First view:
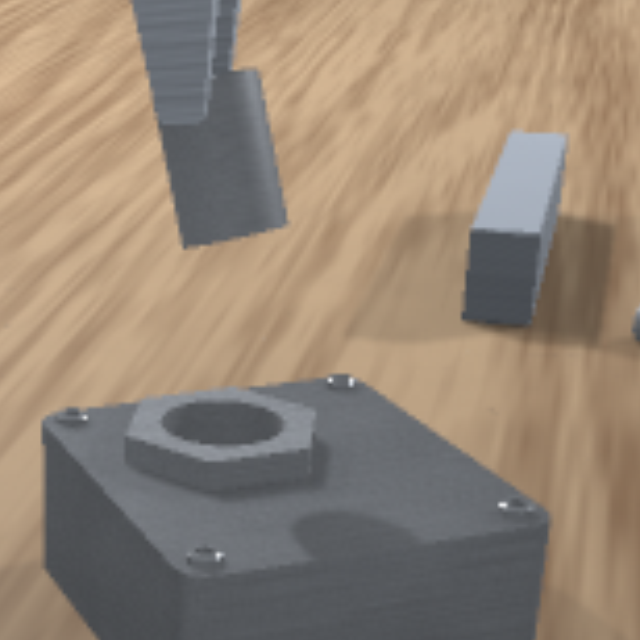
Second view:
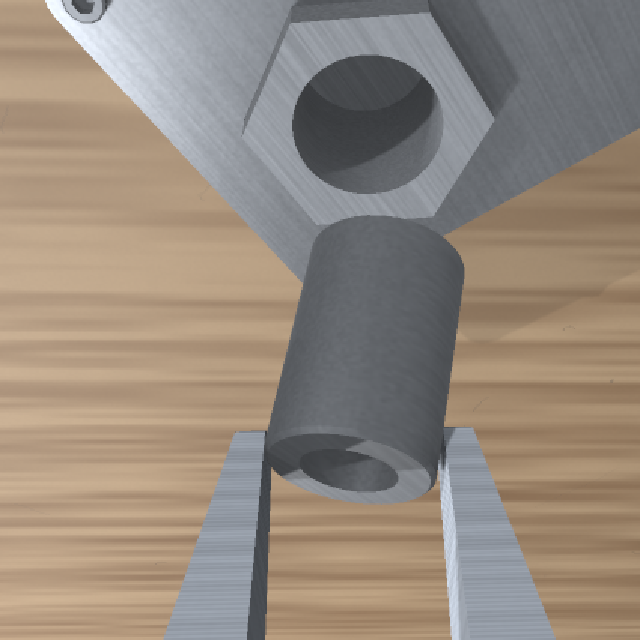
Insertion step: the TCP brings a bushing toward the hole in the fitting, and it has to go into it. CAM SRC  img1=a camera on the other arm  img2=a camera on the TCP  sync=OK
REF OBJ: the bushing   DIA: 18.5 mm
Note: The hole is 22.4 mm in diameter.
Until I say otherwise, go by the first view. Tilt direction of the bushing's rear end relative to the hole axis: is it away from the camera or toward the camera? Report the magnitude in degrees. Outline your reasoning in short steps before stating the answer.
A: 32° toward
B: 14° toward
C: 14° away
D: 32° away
If it were straight, the bushing would be seen about 74° from end-on
It's seen about 88° from end-on
Its rear end leans 88 - 74 = 14° away from the camera, so its leading end points toward the camera
Answer: C
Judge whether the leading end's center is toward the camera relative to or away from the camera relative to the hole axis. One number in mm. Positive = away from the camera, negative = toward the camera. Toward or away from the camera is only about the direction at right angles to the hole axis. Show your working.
The first view: leading end at (235, 236), hole at (222, 422)
The second view: leading end at (387, 267), hole at (368, 128)
Let g be the gap along the axis, d the offset away from the first view's camera, and s the offset to the right in the first view
s ≈ 0.9 mm
In the first view it looks 32.0 mm out along the axis: 0.93 g + 0.37 d = 32.0
In the second view it looks 1.4 mm across the axis (right is positive): -0.99 d - 0.11 s = 1.4
Solving: g = 35.0 mm, d = -1.5 mm
Answer: -1.5
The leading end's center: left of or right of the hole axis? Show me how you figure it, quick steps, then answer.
Leading end at (235, 236), hole at (222, 422)
Gap along the axis ≈ 35.1 mm
Pushed straight in, it lands at (227, 425)
Its miss has a component of 4.8 px right
Scale that way ≈ 5.55 px/mm
Offset = 4.8 / 5.55 = 0.9 mm
Answer: right
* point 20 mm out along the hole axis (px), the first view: (227, 317)
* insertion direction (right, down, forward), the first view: [0.01, 0.90, 0.43]
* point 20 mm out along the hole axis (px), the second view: (372, 204)
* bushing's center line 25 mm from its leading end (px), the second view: (351, 454)
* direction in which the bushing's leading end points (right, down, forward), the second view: [0.16, -0.87, 0.46]
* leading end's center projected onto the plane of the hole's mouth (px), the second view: (377, 121)
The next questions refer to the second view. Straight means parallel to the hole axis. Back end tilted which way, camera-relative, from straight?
Away from the camera.
